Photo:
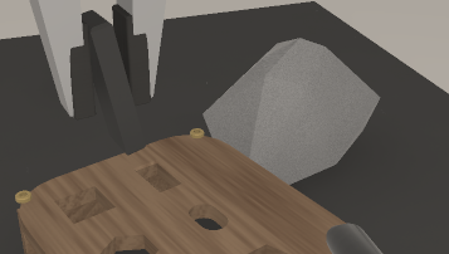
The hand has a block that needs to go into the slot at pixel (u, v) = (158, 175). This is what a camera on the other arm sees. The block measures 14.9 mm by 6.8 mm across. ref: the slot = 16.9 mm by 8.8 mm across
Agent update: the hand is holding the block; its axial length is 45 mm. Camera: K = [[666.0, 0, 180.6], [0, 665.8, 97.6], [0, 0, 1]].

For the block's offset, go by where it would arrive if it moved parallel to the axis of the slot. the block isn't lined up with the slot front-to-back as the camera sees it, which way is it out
forward, toward the camera
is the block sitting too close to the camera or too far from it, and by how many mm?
too close to the camera, 11 mm
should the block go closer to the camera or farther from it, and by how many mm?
farther from the camera, 11 mm
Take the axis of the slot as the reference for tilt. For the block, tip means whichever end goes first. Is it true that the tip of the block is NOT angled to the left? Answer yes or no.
yes
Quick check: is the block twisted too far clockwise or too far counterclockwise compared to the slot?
clockwise
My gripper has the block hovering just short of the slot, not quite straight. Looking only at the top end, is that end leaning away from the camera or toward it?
Toward the camera.
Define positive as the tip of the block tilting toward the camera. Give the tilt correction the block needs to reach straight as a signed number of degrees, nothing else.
3
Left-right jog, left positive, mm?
-10 mm
